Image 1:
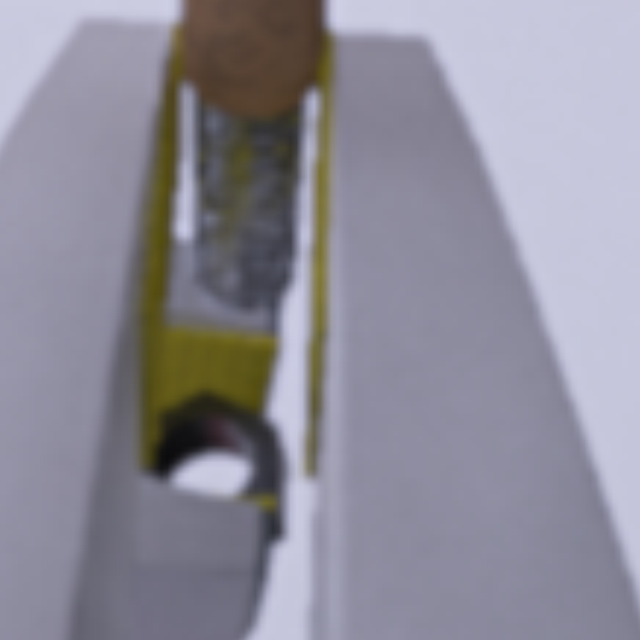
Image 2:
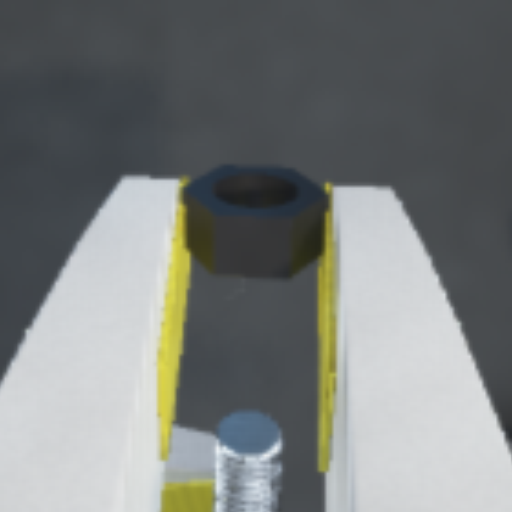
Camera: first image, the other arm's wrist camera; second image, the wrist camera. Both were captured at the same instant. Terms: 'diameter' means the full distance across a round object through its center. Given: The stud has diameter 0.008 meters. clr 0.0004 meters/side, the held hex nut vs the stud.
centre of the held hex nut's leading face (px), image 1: (199, 462)
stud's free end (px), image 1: (243, 271)
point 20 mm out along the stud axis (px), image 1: (238, 412)
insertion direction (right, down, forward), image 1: [-0.02, -0.69, -0.73]
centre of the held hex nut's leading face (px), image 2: (253, 251)
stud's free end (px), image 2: (248, 433)
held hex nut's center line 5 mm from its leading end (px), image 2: (254, 206)
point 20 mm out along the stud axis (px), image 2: (252, 297)
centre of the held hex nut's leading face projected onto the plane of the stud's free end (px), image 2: (248, 452)
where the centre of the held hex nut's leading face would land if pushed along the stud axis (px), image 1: (201, 268)

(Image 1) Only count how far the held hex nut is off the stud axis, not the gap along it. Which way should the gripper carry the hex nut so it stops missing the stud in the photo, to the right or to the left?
It should carry it to the right.

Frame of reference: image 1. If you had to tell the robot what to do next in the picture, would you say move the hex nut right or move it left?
I'd say move it right.

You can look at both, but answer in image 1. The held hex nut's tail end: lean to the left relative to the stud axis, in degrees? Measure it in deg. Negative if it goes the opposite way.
-11

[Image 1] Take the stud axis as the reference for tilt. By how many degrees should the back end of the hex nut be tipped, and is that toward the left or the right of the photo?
11°, toward the left.
